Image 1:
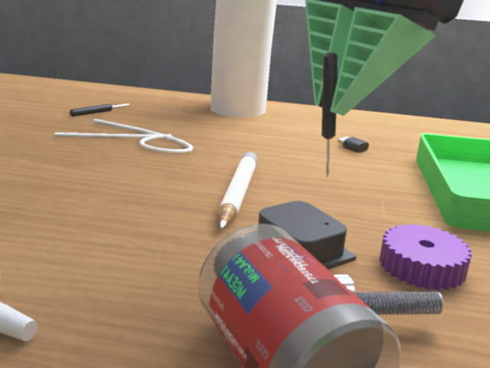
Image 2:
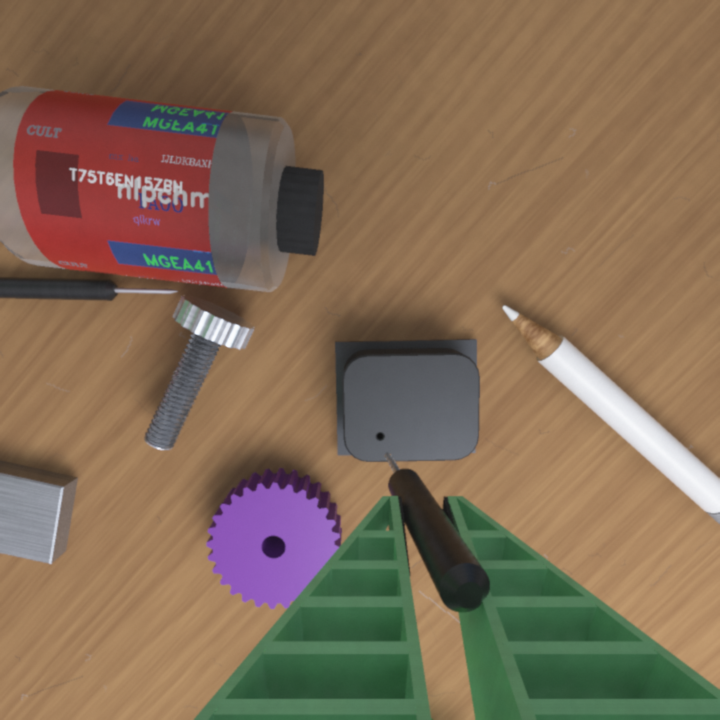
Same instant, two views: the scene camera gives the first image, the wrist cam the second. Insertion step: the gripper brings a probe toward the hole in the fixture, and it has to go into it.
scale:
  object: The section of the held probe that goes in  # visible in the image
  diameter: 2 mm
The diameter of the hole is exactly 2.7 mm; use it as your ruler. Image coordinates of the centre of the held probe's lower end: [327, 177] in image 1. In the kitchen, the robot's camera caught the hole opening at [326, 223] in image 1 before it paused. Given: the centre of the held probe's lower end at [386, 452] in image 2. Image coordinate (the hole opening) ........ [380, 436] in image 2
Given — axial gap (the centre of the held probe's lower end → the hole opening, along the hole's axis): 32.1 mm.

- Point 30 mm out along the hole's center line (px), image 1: [332, 179]
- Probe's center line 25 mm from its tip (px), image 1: [328, 137]
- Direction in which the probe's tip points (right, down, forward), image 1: [0.02, 0.95, 0.31]
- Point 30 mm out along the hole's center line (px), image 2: [384, 463]
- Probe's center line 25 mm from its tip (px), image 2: [403, 482]
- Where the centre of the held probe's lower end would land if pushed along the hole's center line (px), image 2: [380, 425]
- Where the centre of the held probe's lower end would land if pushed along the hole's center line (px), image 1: [321, 224]
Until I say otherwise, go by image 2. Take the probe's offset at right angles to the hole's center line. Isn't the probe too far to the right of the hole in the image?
Yes
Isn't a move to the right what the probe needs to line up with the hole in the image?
No
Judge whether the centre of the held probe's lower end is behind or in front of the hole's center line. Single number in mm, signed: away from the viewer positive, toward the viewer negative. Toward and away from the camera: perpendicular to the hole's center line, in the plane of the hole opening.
-4.1
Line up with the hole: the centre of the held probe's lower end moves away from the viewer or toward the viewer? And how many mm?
Away, 4.1 mm
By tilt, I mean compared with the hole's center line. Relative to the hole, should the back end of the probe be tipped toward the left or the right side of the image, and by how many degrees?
Toward the left side, 7 degrees
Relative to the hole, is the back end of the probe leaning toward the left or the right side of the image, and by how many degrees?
Toward the right side, 7 degrees
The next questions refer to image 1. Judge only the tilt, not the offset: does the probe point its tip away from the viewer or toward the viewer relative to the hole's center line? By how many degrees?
Toward, 4 deg
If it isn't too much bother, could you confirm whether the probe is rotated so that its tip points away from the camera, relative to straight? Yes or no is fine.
No
